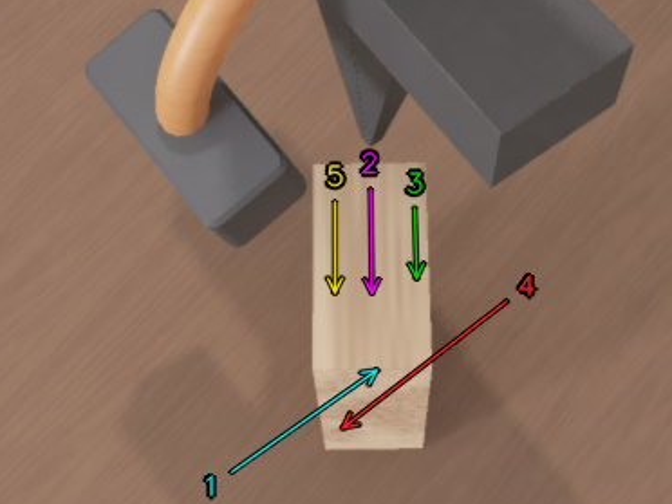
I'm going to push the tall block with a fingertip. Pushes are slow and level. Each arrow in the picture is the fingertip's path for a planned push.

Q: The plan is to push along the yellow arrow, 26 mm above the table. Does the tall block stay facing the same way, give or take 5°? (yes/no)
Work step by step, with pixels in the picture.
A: The push goes from (334, 201) to (334, 292).
In the picture, it goes mostly down.
The center of mass is at (371, 316). Projected to the push's height, it's at (372, 334).
The push's line passes left of the center of mass.
Pushing down, left of the center of mass, turns it counterclockwise.
Answer: no
